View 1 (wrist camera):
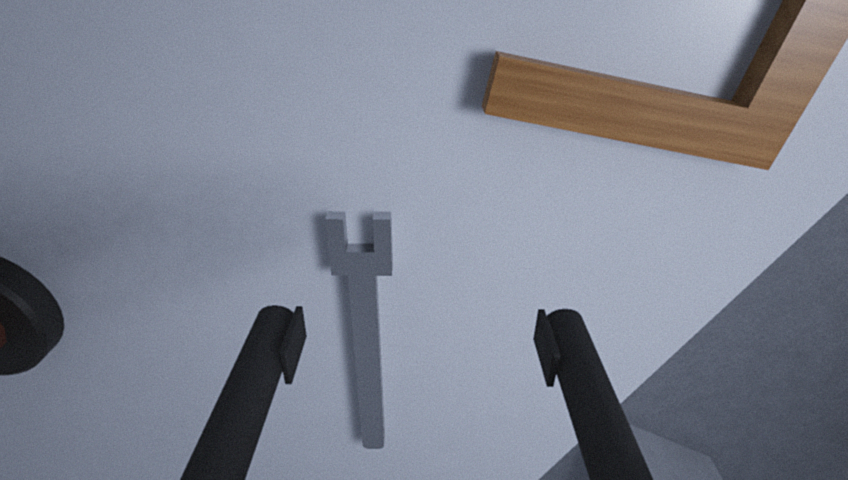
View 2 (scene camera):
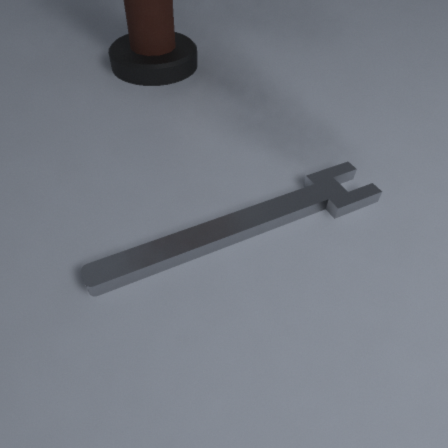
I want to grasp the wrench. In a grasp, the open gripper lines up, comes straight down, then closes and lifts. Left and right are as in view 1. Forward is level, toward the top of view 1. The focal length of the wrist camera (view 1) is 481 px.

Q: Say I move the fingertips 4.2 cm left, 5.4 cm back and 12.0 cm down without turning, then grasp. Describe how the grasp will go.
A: It's held firmly, and lifts cleanly.

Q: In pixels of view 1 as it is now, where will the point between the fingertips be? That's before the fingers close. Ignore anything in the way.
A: [352, 262]

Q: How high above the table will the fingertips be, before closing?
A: 0.4 cm

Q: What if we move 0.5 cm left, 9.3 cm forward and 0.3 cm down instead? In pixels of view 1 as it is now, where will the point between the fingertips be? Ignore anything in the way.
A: [399, 10]

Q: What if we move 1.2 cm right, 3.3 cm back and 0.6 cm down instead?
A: [452, 380]
